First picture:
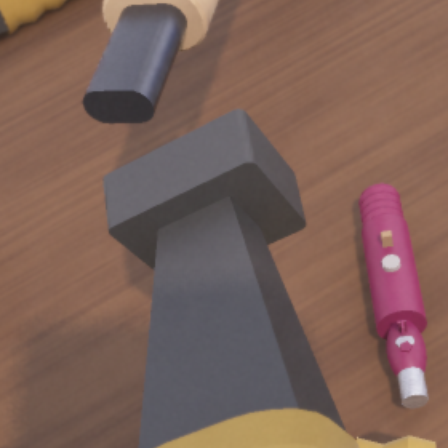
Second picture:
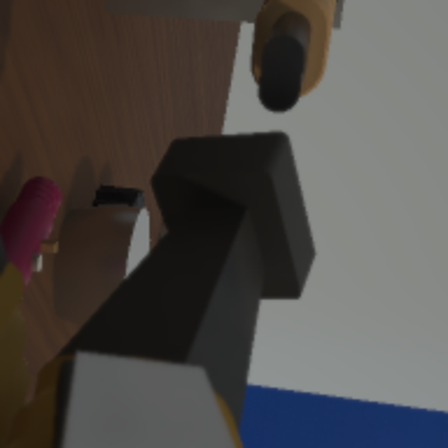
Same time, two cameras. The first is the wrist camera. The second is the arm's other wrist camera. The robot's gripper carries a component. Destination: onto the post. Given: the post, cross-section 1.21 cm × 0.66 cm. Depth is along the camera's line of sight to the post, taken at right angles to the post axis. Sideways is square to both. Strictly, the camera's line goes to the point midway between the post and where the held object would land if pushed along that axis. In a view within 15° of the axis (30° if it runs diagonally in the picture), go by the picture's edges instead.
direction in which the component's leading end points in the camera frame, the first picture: [-0.17, -0.88, 0.44]
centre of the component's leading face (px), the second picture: [245, 199]
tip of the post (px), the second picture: [281, 74]
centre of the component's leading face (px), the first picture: [200, 176]
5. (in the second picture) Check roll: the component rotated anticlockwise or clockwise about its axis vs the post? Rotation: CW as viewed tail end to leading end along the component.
anticlockwise
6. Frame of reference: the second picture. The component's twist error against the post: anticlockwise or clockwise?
The twist error is anticlockwise.
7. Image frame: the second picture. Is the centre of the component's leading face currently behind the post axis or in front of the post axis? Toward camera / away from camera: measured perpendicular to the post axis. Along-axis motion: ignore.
behind
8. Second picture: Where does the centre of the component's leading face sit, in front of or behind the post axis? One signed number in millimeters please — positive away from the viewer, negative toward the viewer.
16.8
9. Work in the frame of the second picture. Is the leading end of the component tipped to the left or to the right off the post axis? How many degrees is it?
right, 4 degrees
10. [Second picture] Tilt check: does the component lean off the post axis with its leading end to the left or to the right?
right
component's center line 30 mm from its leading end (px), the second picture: [184, 333]
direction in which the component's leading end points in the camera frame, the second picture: [0.36, -0.71, 0.60]
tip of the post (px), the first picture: [118, 107]
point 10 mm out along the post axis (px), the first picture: [100, 151]
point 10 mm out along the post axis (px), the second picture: [276, 89]
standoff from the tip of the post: 12.6 mm
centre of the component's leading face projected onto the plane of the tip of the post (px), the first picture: [219, 118]
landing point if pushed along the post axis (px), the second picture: [253, 173]
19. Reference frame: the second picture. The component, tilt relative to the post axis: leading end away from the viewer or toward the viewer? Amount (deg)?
toward, 21 degrees
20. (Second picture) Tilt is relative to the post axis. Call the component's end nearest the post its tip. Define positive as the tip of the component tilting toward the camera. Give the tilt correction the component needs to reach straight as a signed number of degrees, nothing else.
-21
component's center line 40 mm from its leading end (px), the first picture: [240, 411]
